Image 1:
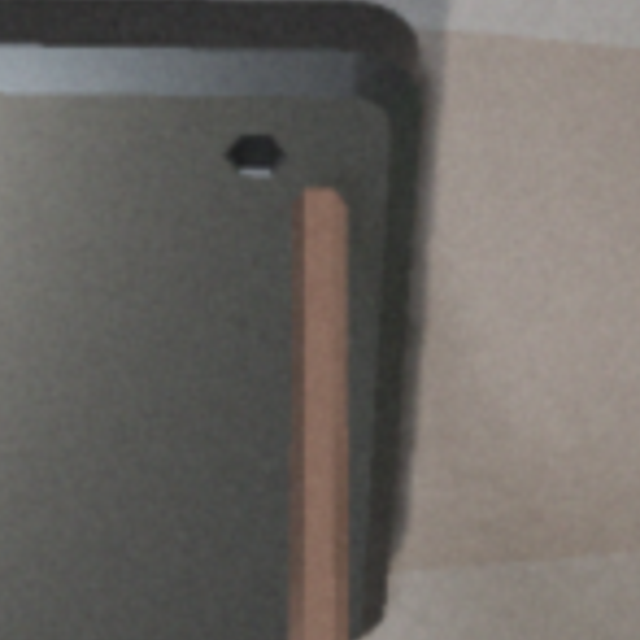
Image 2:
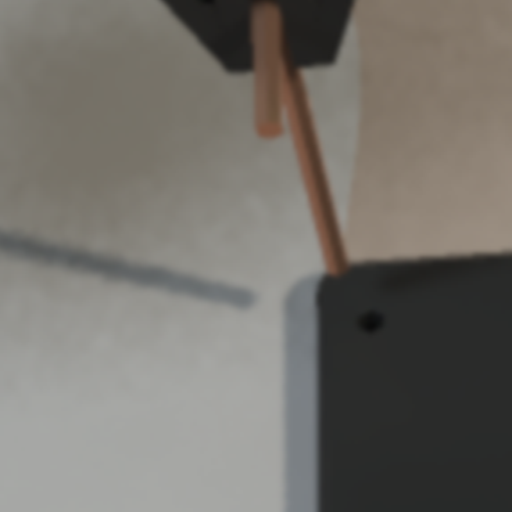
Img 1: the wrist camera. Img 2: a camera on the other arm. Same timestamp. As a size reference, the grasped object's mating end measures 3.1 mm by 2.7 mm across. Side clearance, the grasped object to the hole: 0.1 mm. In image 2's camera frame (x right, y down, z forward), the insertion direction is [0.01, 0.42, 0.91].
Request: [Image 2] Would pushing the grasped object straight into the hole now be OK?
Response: No. Move the grasped object 2.3 mm to the right and 4.3 mm toward the viewer. Then push it straight in.
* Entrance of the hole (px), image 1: [255, 155]
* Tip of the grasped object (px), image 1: [318, 201]
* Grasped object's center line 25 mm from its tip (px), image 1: [319, 549]
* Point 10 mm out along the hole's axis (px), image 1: [253, 279]
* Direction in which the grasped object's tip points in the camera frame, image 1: [0.00, -0.78, 0.62]
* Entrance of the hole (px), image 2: [370, 320]
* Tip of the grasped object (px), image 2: [337, 266]
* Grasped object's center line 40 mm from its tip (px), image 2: [286, 62]
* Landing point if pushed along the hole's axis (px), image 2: [345, 295]
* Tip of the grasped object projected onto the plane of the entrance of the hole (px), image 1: [318, 120]
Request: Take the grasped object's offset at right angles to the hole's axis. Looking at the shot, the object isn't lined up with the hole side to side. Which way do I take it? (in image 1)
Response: Left
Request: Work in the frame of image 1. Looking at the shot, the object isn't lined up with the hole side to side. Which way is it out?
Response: Right
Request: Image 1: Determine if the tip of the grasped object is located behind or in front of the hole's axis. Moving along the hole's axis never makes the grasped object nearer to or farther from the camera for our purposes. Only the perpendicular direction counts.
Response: In front
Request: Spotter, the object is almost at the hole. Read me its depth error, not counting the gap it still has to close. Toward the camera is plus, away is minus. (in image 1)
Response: +3.0 mm
